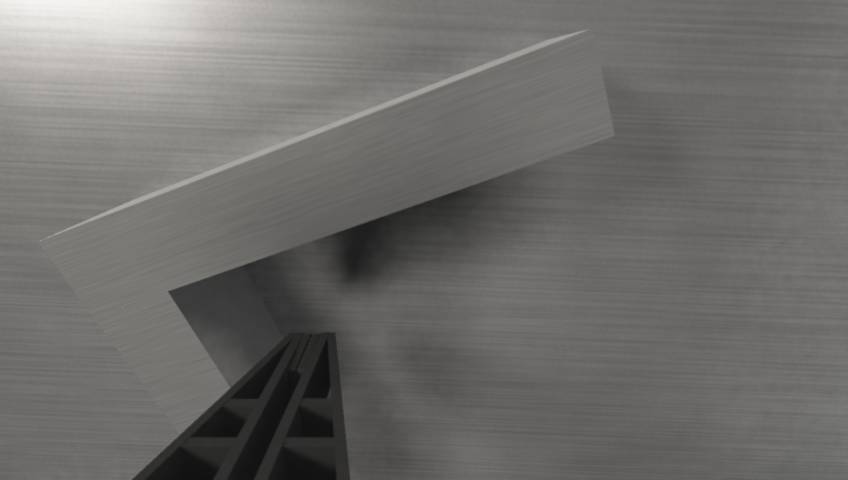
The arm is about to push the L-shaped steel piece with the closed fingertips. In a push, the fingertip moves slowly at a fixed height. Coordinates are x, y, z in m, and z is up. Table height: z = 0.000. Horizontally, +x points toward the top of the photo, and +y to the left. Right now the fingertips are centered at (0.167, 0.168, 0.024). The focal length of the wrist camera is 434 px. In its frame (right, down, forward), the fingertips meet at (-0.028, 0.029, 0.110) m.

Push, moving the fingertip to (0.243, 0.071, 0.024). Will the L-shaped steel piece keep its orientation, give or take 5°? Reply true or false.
true

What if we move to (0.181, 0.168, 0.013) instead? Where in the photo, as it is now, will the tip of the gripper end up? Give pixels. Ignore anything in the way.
(320, 287)

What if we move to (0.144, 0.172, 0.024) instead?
(308, 426)
